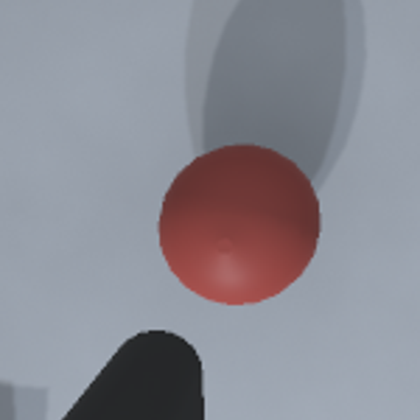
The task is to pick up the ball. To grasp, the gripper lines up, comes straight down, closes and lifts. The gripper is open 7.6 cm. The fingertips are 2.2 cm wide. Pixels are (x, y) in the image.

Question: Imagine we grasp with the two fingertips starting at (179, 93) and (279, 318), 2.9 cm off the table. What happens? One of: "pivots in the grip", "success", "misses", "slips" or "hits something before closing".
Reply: success
